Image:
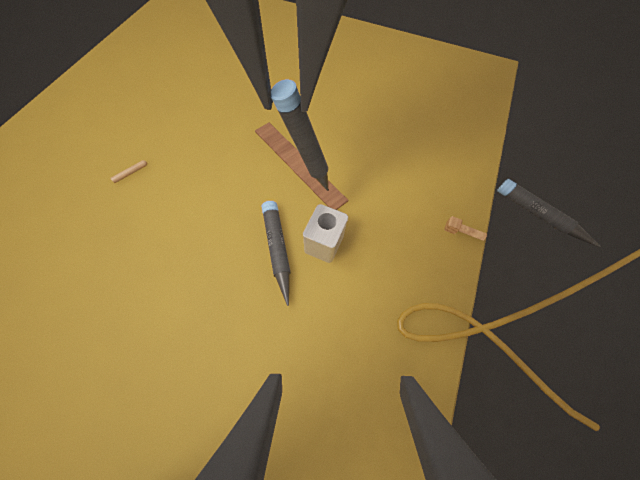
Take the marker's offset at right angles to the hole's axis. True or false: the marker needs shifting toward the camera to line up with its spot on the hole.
True
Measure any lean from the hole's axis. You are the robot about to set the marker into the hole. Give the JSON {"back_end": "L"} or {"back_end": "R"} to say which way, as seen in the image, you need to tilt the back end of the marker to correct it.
{"back_end": "R"}
